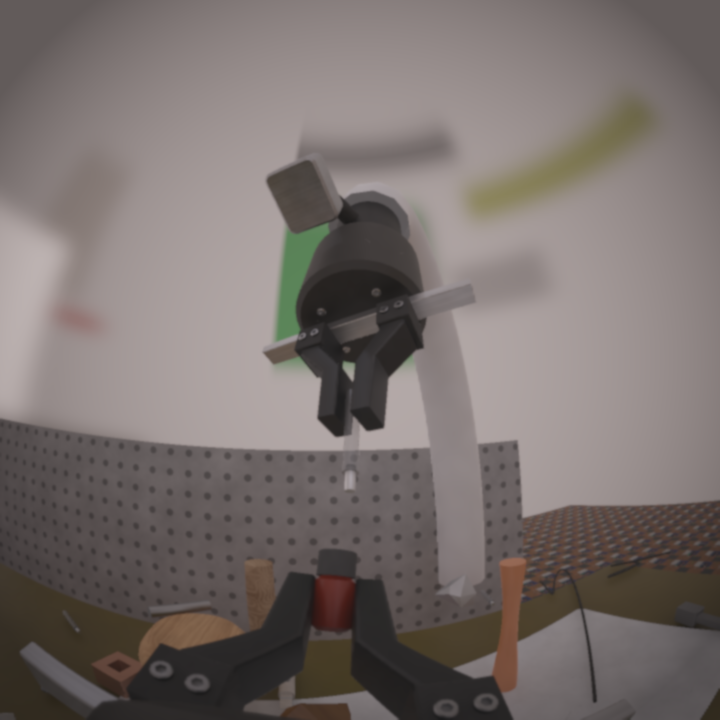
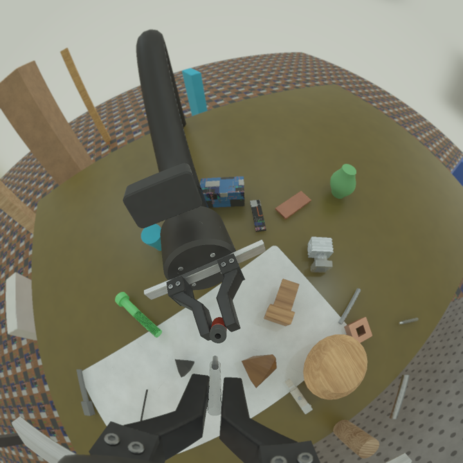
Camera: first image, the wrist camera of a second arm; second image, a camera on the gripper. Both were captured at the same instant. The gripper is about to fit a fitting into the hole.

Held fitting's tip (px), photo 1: (349, 491)
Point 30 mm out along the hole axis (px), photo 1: (345, 474)
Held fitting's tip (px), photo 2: (215, 358)
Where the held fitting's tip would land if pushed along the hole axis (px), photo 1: (344, 554)
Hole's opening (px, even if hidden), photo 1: (338, 552)
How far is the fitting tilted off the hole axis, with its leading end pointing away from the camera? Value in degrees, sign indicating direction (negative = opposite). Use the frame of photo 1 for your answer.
-3
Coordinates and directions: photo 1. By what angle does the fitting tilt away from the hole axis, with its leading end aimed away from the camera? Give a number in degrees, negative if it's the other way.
-3
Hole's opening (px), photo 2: (217, 336)
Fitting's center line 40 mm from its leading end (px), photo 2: (214, 398)
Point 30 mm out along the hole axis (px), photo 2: (214, 355)
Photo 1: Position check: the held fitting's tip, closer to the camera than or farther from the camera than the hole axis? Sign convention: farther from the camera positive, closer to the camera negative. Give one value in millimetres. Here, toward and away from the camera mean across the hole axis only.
4
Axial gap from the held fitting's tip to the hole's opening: 25 mm
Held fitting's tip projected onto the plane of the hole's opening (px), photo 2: (217, 341)
